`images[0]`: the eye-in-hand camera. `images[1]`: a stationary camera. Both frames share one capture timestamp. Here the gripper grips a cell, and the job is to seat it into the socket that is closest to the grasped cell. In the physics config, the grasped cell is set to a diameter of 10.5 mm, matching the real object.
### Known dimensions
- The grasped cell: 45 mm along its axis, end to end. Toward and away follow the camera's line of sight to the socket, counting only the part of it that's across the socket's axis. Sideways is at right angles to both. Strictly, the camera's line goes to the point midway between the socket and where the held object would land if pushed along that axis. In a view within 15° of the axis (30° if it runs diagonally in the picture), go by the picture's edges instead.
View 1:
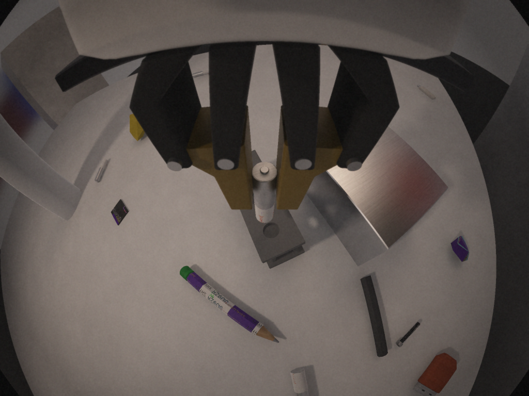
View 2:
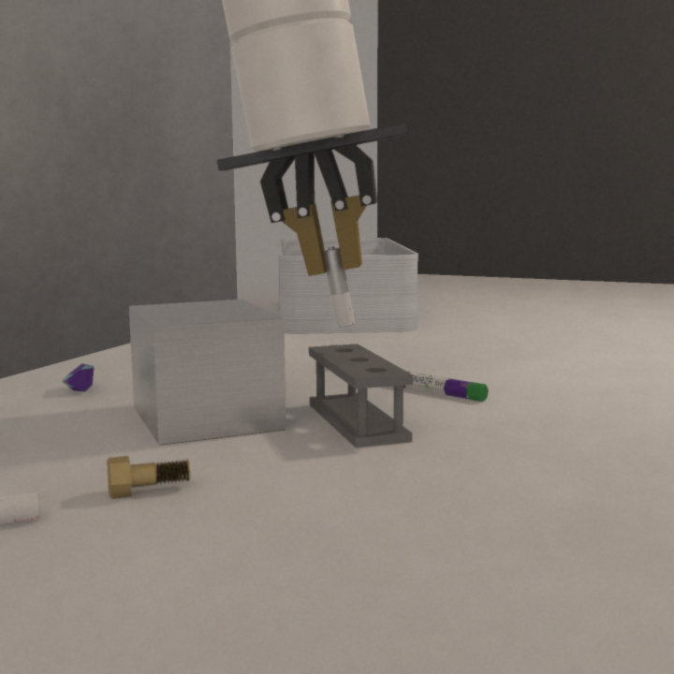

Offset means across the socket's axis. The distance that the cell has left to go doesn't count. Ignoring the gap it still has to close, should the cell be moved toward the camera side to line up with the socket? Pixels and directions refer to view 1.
Yes
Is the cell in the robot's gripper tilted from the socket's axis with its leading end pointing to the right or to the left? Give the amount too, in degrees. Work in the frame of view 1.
Left, 10 degrees
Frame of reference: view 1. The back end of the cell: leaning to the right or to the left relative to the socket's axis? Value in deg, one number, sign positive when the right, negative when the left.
10
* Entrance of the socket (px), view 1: x=271, y=230
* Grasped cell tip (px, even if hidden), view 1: x=264, y=215
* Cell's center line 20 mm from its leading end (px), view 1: x=264, y=199
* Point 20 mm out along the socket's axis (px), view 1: x=266, y=219
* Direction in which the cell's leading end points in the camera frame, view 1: [0.00, 0.48, 0.88]
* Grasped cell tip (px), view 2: x=345, y=325
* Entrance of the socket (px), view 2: x=343, y=350
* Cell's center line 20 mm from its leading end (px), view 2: x=339, y=291
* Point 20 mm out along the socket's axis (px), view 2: x=343, y=316
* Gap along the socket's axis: 15.5 mm
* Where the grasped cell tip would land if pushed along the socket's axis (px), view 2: x=346, y=352
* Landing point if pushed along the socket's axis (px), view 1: x=268, y=223
